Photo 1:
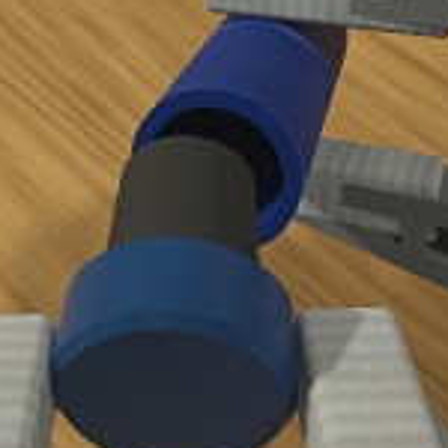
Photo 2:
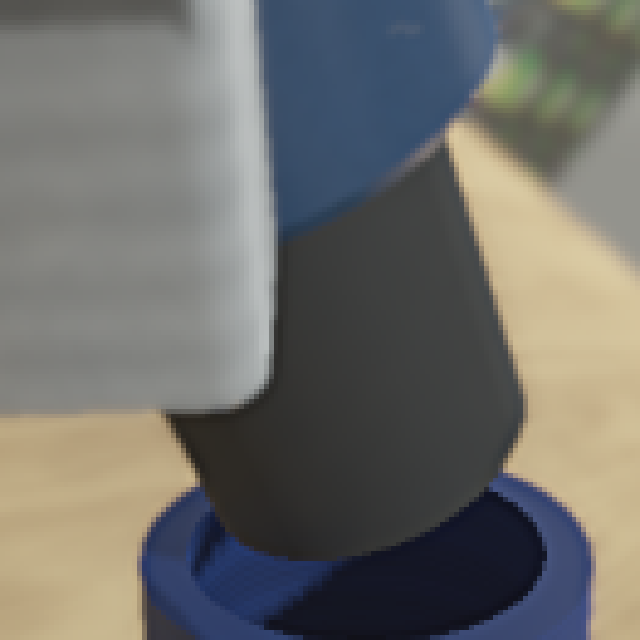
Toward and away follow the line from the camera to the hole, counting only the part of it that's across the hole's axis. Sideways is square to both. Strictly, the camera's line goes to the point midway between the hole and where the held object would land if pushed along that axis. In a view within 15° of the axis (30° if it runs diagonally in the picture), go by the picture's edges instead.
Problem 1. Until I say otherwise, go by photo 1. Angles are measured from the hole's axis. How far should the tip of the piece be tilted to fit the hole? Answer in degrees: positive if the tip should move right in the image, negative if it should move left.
+18.6°
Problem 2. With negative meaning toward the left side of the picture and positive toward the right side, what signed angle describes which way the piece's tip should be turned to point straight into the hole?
+18.6°
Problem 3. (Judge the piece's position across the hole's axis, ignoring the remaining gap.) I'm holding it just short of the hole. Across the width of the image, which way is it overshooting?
To the left.
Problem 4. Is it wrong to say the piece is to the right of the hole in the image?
Yes
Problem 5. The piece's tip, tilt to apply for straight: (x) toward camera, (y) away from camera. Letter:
y
